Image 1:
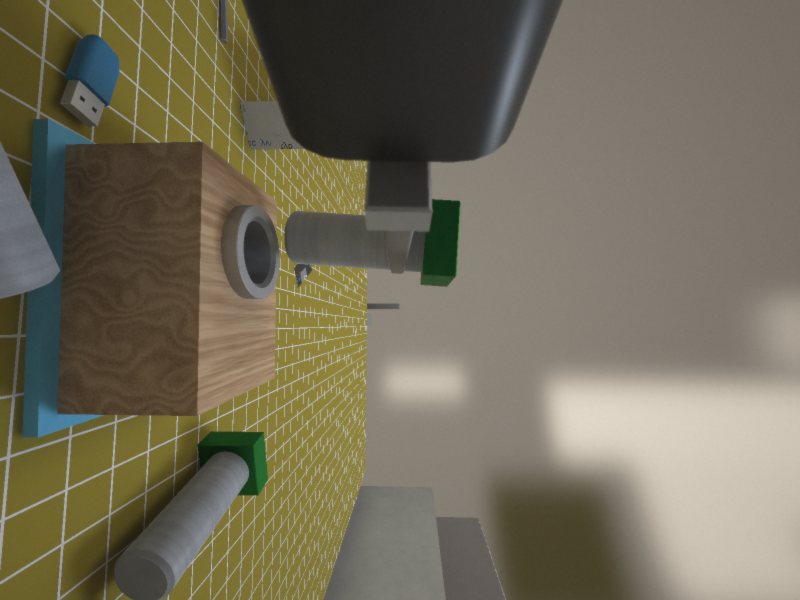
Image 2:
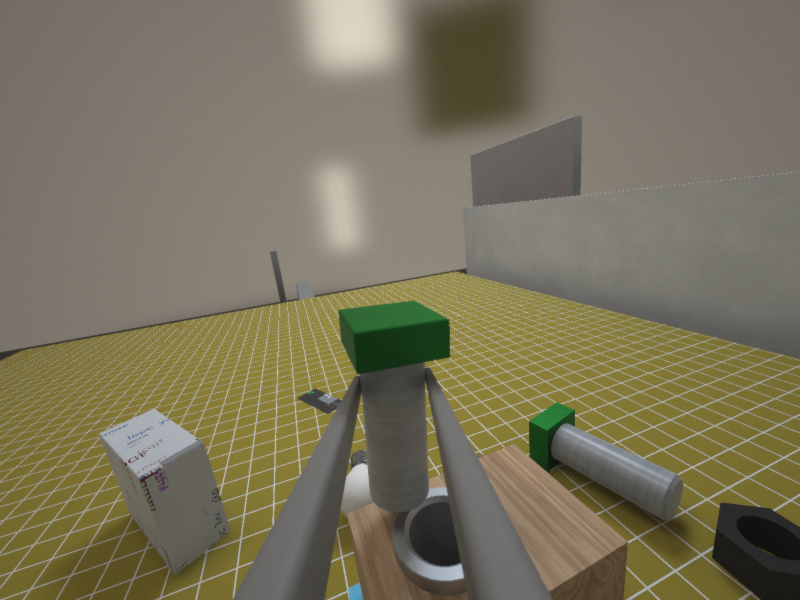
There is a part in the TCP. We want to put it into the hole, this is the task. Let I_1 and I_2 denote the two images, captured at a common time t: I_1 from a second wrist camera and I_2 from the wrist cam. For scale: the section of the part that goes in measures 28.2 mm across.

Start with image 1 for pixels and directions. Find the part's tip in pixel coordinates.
(292, 237)

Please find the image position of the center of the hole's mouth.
(261, 252)

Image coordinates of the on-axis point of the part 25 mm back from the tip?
(338, 240)

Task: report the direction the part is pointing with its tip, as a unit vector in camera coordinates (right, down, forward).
[-1.00, -0.07, 0.03]

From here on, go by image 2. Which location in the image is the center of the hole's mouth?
(442, 527)

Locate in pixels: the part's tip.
(399, 490)

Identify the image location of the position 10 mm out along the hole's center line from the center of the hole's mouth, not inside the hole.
(440, 509)

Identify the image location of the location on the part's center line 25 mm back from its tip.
(396, 444)

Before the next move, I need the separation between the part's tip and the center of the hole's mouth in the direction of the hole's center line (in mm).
8

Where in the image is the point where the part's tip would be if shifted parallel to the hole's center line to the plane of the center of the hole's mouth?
(401, 504)

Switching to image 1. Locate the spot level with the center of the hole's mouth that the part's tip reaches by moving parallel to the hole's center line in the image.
(278, 237)

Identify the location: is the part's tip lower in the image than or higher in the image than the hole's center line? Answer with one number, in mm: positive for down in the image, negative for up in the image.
-8

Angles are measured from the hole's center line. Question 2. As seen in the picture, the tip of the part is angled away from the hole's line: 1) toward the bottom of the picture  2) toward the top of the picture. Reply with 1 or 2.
2

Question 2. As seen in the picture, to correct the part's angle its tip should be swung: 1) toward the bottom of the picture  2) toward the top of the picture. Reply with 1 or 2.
1

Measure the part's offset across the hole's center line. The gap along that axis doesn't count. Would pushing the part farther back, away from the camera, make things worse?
Yes

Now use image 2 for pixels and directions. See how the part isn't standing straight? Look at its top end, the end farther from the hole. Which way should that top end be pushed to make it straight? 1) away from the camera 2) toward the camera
2

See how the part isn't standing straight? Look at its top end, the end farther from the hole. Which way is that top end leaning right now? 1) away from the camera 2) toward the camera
1
